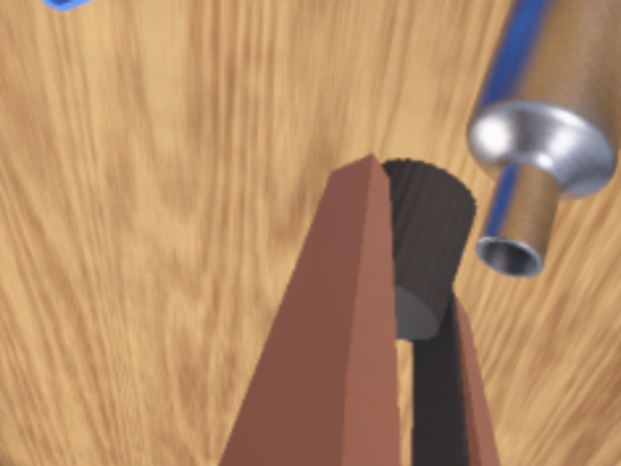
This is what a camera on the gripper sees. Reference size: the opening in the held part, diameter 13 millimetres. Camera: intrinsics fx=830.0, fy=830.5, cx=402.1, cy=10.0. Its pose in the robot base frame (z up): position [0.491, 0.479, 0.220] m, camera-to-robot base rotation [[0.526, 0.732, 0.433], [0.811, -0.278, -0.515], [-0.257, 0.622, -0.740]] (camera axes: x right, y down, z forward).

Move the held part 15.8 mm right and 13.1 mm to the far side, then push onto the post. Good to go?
Yes. It's already straight, so go ahead.
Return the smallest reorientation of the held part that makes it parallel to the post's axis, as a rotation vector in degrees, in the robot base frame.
[0, 0, 0]
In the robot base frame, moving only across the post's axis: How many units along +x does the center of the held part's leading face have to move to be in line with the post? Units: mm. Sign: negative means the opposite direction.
+20.3
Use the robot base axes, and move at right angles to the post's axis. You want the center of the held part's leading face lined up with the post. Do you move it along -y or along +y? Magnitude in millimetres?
+y, 3.5 mm
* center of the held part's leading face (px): (423, 193)
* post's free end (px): (508, 258)
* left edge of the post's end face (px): (475, 246)
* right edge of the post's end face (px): (542, 271)
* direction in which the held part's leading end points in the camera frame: [0.33, -0.66, 0.68]
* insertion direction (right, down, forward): [0.33, -0.66, 0.68]
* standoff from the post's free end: 2.1 mm
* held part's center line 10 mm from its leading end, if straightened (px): (402, 249)
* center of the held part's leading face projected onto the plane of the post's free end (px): (427, 183)
